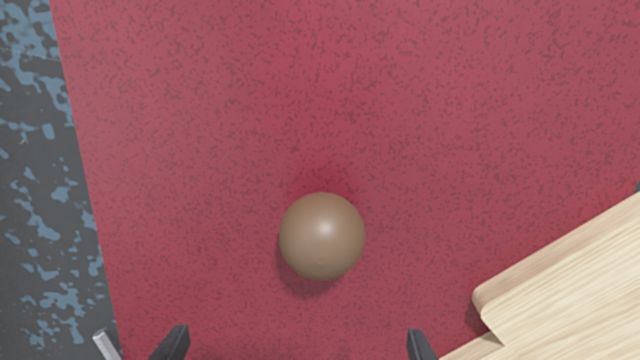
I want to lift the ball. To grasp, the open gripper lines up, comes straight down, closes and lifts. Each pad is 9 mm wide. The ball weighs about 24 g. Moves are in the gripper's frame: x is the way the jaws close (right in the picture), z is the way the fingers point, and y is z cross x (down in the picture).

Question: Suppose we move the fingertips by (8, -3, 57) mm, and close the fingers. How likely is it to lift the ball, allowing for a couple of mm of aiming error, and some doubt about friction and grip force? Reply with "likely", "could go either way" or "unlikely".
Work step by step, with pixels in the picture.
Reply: Open fingertips: (247, 238) and (400, 240)
Their height above the table: 24 mm
Way in: clear.
The fingers overlap it by 18 mm from their tips.
Width at the pads: 41 mm
Once gripped, the pads press on it about 10° from head-on.
Weight: about 24 g
Center of mass: (321, 235), 1 mm horizontally from the middle of where it's gripped
The pads can hold that.
Answer: likely

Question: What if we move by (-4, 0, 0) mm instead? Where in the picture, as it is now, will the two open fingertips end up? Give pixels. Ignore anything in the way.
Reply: (178, 332) and (395, 336)
